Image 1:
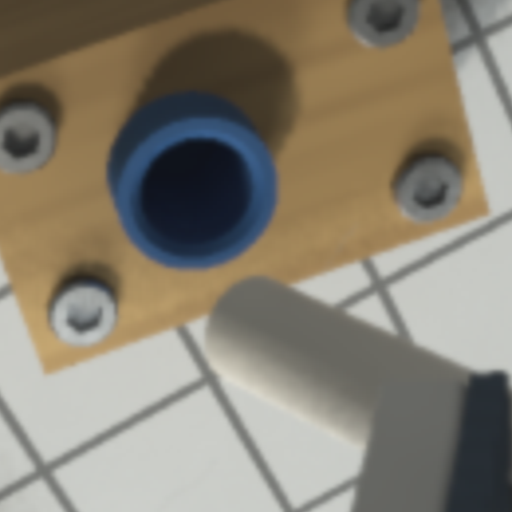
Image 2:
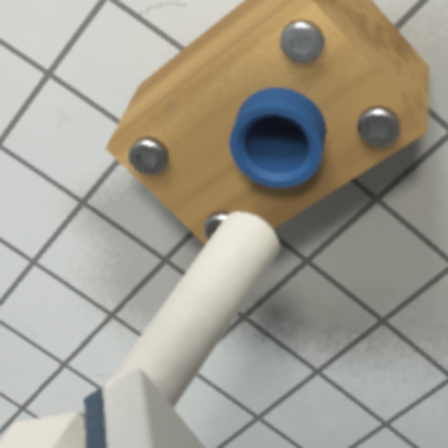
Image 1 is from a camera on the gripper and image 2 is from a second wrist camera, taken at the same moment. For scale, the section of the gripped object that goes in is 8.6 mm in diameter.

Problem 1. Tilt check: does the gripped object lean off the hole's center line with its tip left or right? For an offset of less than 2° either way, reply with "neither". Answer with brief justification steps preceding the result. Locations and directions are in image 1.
Tip at (242,325)
10 mm back along its center line: (320,363)
If it were straight, that would be at (269,384)
The difference has a component of 55.1 px right
At about 13.47 px/mm, that's 55.1 / 13.47 = 4.1 mm
Its tail end leans asin(4.1 / 10) = 24° that way, so its tip points left
So: left
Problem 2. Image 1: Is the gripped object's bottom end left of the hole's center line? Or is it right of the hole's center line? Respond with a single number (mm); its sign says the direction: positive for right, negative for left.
-1.1
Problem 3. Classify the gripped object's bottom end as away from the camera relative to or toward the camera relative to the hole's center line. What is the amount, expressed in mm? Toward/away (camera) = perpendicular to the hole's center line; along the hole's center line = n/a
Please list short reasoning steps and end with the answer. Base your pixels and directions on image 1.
Image 1: tip at (242,325), hole at (198,195)
Image 2: tip at (254,230), hole at (275,148)
Let g be the gap along the axis, d the offset away from image 1's camera, and s the offset to the right in image 1
s ≈ -1.1 mm
In image 1 it looks 10.7 mm out along the axis: 0.42 g + 0.91 d + 0.01 s = 10.7
In image 2 it looks 11.7 mm out along the axis: 0.51 g - 0.42 d + 0.75 s = 11.7
Solving: g = 24.8 mm, d = 0.3 mm
So: 0.3 mm away
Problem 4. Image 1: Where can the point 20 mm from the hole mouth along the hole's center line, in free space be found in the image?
(241,289)
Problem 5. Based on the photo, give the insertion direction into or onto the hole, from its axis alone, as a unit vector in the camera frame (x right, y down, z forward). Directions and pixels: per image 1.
[-0.39, -0.50, 0.77]
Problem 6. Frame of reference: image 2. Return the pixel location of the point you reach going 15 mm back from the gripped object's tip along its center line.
(201,308)
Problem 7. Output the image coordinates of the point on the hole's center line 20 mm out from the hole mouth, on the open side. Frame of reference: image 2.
(256,217)
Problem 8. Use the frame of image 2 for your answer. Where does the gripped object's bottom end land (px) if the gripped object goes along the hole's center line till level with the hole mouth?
(278,142)
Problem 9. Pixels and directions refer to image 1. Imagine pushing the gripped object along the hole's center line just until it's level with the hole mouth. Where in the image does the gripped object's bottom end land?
(188,203)
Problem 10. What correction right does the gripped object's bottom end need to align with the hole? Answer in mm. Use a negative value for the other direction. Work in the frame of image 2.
-0.3
